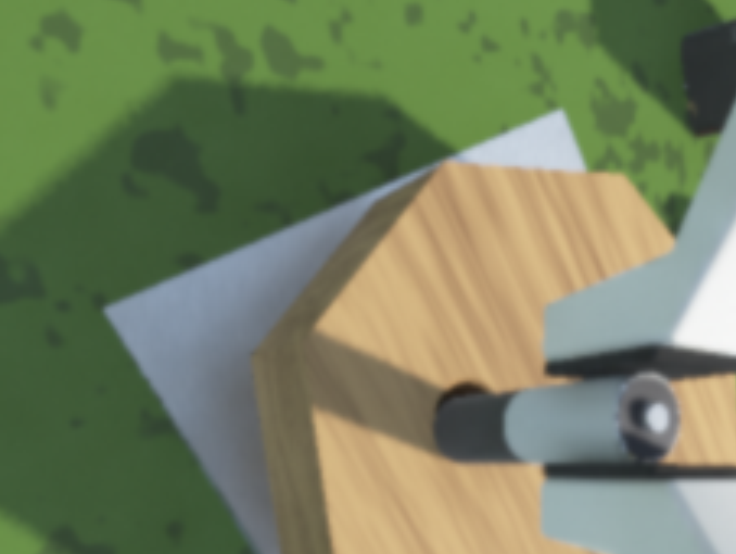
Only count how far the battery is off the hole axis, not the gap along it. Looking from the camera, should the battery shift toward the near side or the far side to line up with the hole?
Far side
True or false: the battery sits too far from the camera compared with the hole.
False
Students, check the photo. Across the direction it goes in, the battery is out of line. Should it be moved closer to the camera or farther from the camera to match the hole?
Farther
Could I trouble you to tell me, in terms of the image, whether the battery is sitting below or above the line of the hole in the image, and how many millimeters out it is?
Below, 2.4 mm
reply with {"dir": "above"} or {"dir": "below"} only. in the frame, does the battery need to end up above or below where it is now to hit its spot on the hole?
{"dir": "above"}
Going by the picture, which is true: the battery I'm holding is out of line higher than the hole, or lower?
lower
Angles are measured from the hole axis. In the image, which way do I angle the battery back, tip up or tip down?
Tip up
